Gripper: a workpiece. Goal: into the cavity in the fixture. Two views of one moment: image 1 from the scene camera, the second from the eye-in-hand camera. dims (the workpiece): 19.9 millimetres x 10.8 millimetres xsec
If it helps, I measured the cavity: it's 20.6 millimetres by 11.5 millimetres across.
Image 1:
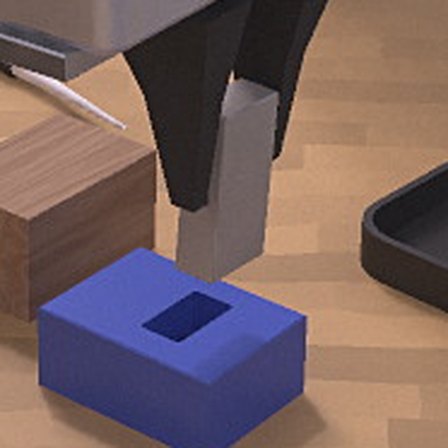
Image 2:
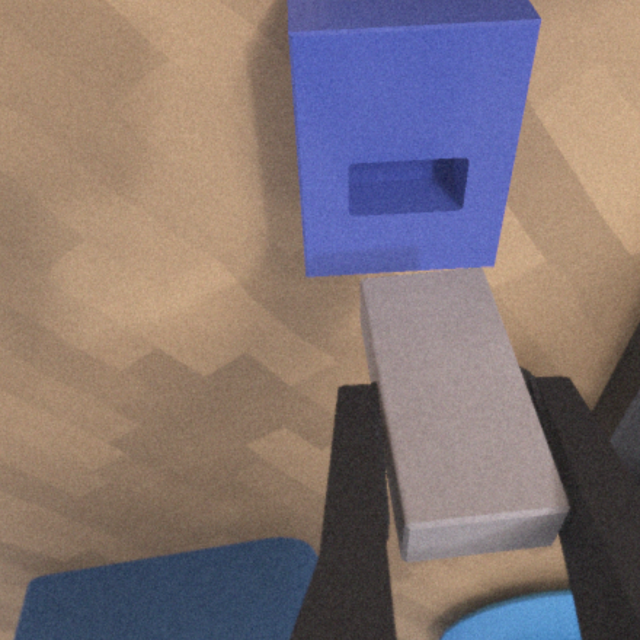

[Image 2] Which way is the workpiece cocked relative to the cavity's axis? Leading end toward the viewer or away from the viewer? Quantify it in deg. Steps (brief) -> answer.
Leading end at [419, 293]
30 mm back along its center line: [462, 458]
If it were straight, that would be at [453, 455]
The difference has a component of 4.7 px away from the viewer
At about 3.91 px/mm, that's 4.7 / 3.91 = 1.2 mm
Its tail end leans asin(1.2 / 30) = 2° that way, so its leading end points toward the viewer
So: Toward, 2 degrees
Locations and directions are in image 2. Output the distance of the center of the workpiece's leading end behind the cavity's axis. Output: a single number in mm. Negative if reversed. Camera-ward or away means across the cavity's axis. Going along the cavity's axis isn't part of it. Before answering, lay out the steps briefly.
Image 2: leading end at [419, 293], cavity at [407, 187]
Image 1: leading end at [219, 262], cavity at [187, 316]
Let g be the gap along the axis, d the offset away from image 2's camera, and s the offset to the right in image 2
s ≈ -1.8 mm
In image 2 it looks 17.3 mm out along the axis: 0.62 g + 0.79 d + 0.01 s = 17.3
In image 1 it looks 12.1 mm out along the axis: 0.85 g - 0.22 d + 0.47 s = 12.1
Solving: g = 17.4 mm, d = 8.3 mm
So: 8.3
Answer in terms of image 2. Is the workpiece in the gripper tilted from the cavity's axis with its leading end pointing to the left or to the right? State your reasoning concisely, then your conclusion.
Leading end at [419, 293]
30 mm back along its center line: [462, 458]
If it were straight, that would be at [453, 455]
The difference has a component of 8.8 px to the right
At about 7.6 px/mm, that's 8.8 / 7.6 = 1.2 mm
Its tail end leans asin(1.2 / 30) = 2° that way, so its leading end points to the left
So: Left
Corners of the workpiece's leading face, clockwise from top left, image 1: [176, 269], [226, 240], [260, 255], [211, 284]
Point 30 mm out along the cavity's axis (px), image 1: [190, 200]
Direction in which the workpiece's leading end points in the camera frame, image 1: [-0.08, 0.94, 0.34]
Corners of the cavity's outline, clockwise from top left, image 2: [348, 163], [470, 157], [462, 210], [348, 216]
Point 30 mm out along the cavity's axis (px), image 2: [436, 315]
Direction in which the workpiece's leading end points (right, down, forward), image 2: [-0.10, -0.70, 0.71]
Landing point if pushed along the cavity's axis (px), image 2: [405, 225]
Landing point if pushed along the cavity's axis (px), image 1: [217, 328]
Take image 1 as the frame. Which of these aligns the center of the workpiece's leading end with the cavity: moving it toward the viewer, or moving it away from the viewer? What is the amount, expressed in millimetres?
Away, 5.1 mm
